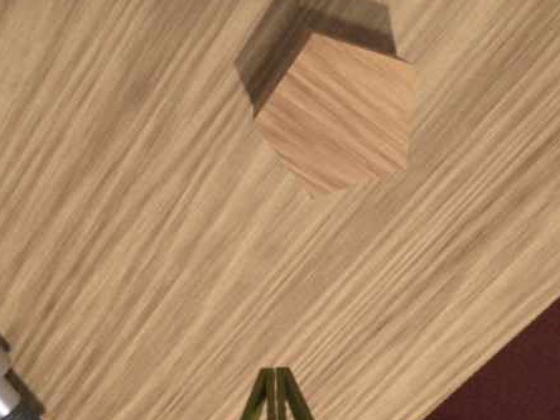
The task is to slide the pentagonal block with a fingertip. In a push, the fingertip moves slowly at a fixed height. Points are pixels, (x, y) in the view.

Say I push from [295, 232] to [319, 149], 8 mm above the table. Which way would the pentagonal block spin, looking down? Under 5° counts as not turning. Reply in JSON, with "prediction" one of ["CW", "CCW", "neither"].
{"prediction": "neither"}
